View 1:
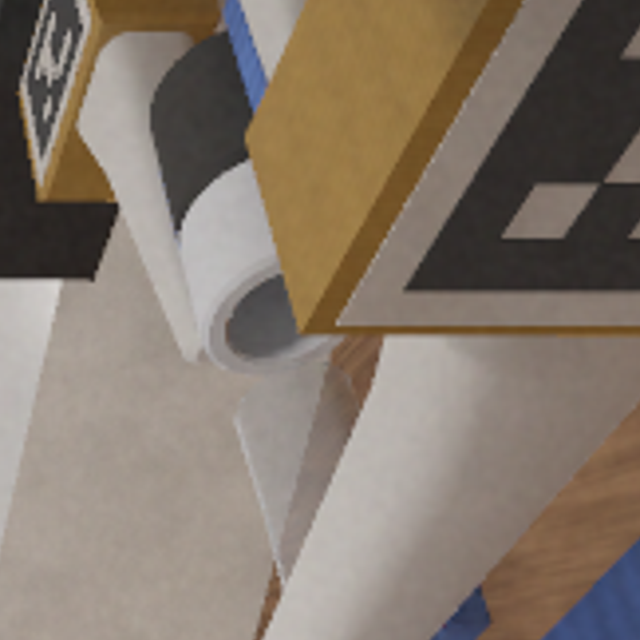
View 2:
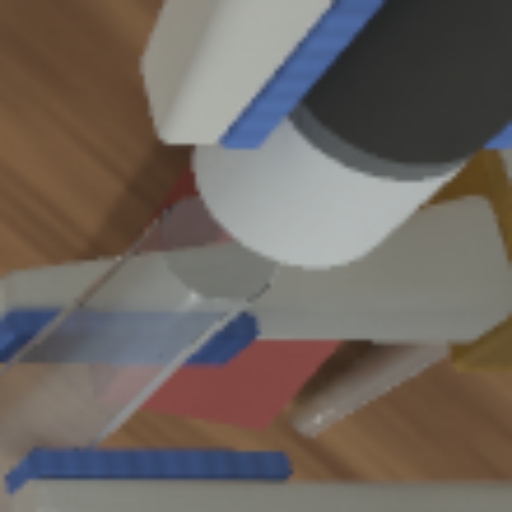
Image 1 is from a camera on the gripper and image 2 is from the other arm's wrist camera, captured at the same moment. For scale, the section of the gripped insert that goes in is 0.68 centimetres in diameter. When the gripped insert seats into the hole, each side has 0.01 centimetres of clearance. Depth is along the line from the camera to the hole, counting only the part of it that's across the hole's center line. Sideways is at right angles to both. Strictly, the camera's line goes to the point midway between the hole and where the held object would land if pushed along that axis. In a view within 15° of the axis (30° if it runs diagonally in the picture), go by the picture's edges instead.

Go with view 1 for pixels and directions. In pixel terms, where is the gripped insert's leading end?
[291, 401]
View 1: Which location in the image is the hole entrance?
[287, 317]
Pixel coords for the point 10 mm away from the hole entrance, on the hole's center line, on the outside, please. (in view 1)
[318, 430]
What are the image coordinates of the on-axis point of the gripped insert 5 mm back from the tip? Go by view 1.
[311, 459]
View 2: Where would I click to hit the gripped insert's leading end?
[218, 247]
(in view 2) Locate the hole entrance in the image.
[289, 183]
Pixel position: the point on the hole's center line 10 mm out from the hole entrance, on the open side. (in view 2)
[208, 269]
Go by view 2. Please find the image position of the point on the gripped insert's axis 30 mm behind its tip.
[32, 421]
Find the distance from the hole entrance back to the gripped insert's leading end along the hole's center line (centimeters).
0.63 cm
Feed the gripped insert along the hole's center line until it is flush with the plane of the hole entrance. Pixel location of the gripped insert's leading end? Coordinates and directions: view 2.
[270, 191]
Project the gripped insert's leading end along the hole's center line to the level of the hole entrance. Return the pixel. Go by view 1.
[272, 331]
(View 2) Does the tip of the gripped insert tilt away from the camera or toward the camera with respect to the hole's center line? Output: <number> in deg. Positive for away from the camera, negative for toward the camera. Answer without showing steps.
-2.0
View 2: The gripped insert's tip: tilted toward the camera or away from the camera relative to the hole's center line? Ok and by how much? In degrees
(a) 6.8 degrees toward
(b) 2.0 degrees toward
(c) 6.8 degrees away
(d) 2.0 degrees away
b
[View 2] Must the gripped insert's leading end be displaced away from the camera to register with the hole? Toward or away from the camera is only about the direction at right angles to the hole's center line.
Yes
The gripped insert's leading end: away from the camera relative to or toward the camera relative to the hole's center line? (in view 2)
Toward
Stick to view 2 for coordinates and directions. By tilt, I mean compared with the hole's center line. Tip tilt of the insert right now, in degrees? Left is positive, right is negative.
-2.1°
